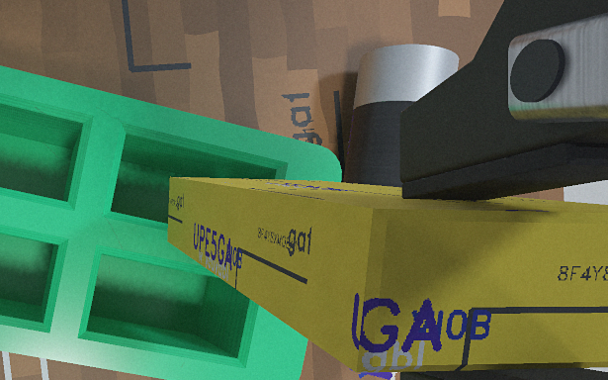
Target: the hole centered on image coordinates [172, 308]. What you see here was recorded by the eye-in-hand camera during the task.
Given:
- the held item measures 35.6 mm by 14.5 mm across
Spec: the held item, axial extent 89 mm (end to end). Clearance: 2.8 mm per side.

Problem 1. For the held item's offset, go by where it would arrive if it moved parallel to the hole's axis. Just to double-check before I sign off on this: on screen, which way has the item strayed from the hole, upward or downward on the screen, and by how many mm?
Upward, 25.3 mm
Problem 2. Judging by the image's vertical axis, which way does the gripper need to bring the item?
Down
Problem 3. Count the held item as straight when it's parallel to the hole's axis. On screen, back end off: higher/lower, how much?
Lower, 8°
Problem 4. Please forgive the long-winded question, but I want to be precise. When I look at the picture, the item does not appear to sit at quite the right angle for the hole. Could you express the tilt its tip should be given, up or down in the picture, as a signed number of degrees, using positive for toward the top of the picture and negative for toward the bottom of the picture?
-8°
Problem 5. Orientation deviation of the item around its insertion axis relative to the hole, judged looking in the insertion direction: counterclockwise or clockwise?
counterclockwise
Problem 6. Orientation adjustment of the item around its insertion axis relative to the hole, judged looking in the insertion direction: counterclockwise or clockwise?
clockwise
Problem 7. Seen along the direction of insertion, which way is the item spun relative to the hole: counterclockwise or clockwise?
It's spun counterclockwise.
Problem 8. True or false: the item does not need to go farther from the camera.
True
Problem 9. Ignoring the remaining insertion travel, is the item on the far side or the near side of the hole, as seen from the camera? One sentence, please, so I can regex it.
It is on the far side.
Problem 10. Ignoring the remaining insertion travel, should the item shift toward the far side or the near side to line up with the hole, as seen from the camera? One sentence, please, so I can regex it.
It should shift toward the near side.
